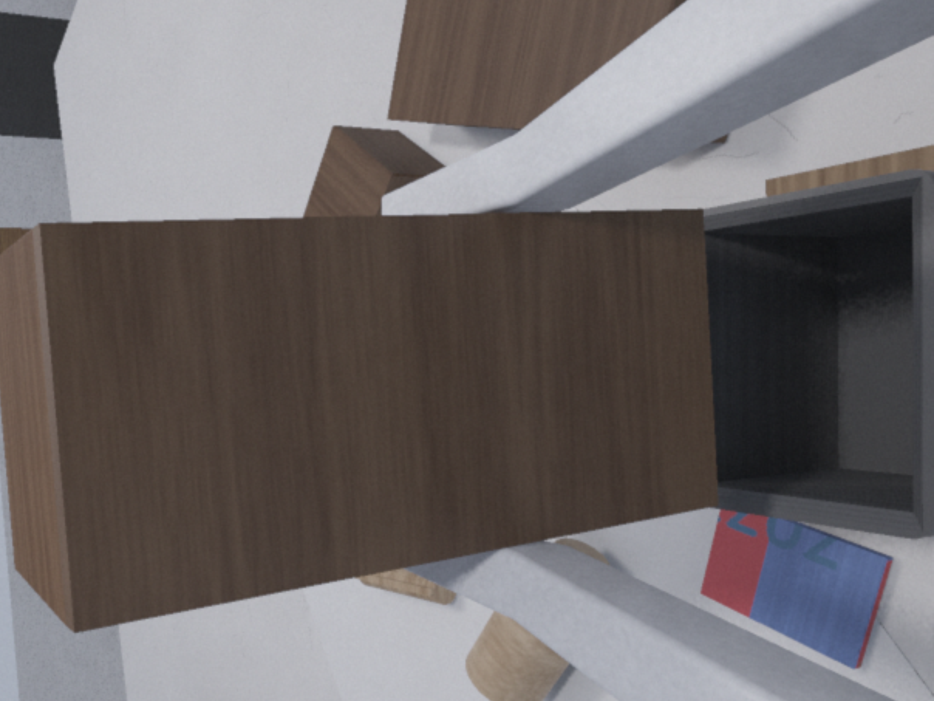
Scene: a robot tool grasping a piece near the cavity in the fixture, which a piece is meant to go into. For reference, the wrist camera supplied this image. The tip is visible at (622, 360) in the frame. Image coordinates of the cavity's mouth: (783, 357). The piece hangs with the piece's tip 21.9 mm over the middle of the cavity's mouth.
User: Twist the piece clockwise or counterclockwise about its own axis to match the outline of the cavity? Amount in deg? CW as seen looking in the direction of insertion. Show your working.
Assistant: Across its tip, its midline runs from (615, 230) to (630, 488)
Matched to the cavity, that would run from (616, 230) to (629, 488)
So it's rolled about 0°
Answer: 0°
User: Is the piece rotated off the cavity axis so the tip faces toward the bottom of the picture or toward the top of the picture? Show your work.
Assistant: Tip at (622, 360)
50 mm back along its center line: (331, 391)
If it were straight, that would be at (331, 371)
The difference has a component of 19.2 px toward the bottom of the picture
At about 7.91 px/mm, that's 19.2 / 7.91 = 2.4 mm
Its back end leans asin(2.4 / 50) = 3° that way, so its tip points toward the top of the picture
Answer: Up
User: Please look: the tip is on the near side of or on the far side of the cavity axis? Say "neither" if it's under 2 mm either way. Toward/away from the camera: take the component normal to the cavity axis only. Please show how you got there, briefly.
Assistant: Tip at (622, 360), cavity at (783, 357)
Gap along the axis ≈ 21.9 mm
Pushed straight in, it lands at (726, 356)
Its miss has a component of 57.1 px to the far side
Scale that way ≈ 6.86 px/mm
Offset = 57.1 / 6.86 = 8.3 mm
Answer: Far side
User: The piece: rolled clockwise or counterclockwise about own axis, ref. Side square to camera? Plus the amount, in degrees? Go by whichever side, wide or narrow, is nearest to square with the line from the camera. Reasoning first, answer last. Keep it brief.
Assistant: Across its tip, its midline runs from (615, 230) to (630, 488)
Square to the camera, that would run from (607, 232) to (638, 489)
So it's rolled about 4° clockwise
Answer: 4° clockwise
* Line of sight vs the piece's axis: 40°
